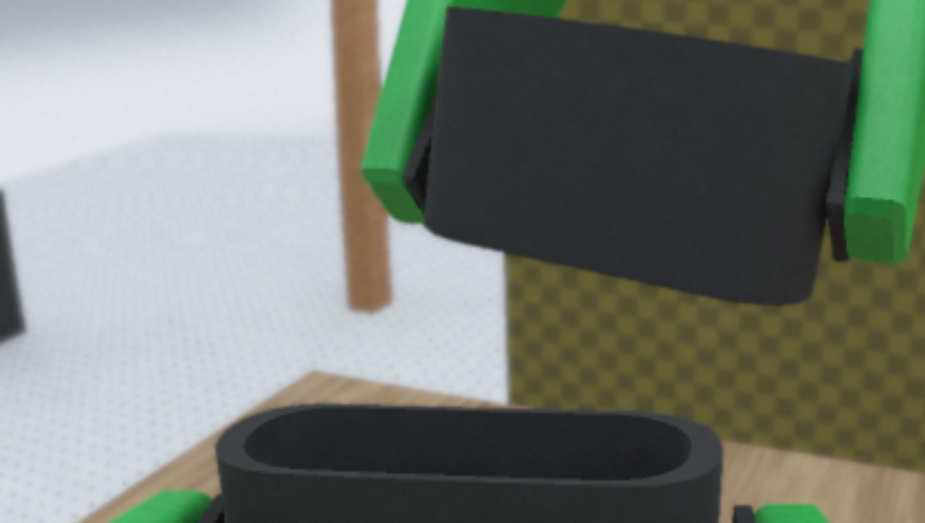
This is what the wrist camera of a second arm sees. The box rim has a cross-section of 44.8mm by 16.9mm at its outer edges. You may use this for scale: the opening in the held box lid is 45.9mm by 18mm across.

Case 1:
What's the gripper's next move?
Tilt the held box lid's rear end 7° to the left, pivoting on its leading end. Twist it 18° anticlockwise, as seen from its rear end. Move the held box lid 15 mm to the left and 40 mm toward the viewer. Then slide it straight on.

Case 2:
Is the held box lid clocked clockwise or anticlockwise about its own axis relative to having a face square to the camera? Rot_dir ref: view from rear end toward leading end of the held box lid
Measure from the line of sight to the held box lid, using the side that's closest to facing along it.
Clockwise

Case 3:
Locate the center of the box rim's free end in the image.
(463, 440)

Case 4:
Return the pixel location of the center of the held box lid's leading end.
(613, 255)

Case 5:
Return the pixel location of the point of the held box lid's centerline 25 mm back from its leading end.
(641, 49)

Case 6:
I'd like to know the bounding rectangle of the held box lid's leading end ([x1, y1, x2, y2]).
[425, 215, 812, 306]

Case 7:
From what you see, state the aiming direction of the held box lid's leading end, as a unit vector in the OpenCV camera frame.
[-0.13, 0.93, 0.33]

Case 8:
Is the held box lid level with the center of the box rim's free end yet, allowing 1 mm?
No

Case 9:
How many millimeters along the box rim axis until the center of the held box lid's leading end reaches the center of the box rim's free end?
8 mm

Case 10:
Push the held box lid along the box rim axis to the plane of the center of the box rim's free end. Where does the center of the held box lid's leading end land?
(612, 316)
